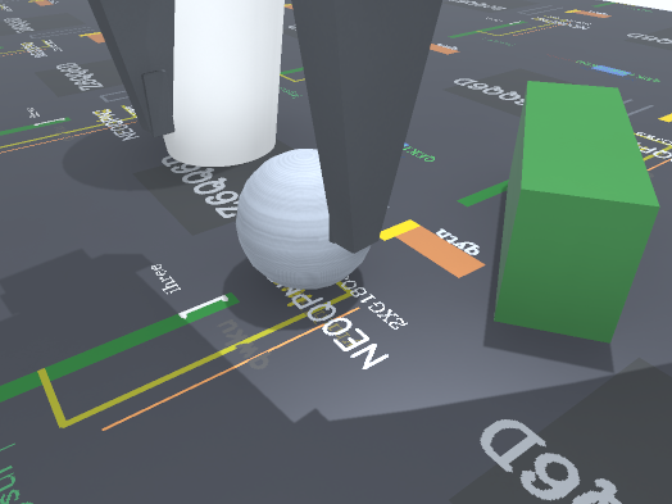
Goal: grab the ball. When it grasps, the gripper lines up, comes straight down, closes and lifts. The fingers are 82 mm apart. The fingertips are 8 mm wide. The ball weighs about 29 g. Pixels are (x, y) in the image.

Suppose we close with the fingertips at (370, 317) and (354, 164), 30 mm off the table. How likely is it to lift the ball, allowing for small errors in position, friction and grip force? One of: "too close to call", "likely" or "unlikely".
unlikely
